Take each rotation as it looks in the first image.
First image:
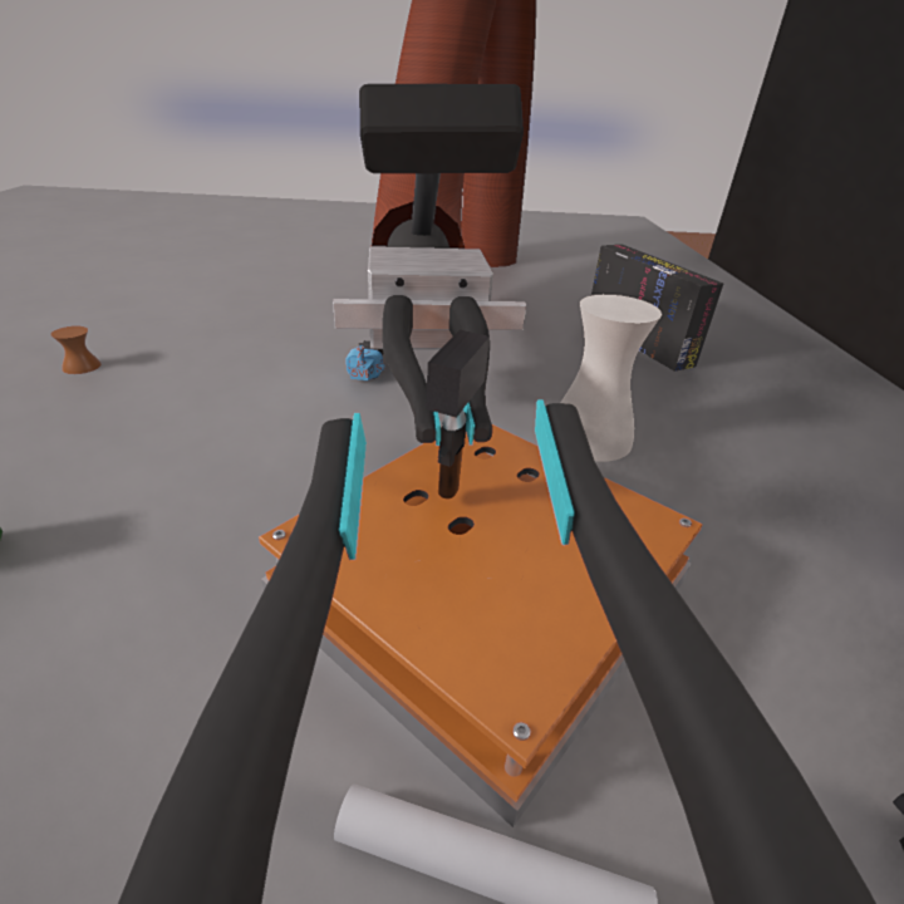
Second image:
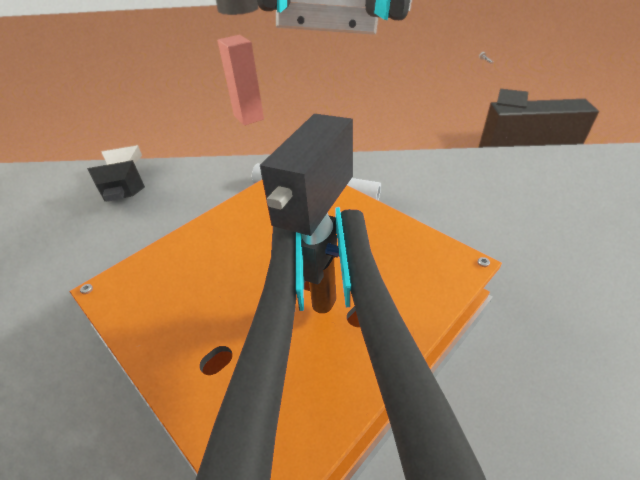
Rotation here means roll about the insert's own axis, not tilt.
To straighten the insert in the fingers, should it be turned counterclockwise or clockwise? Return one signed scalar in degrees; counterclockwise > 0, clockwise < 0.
28
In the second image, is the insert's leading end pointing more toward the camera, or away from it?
away
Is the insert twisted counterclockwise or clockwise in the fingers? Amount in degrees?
clockwise, 28 degrees
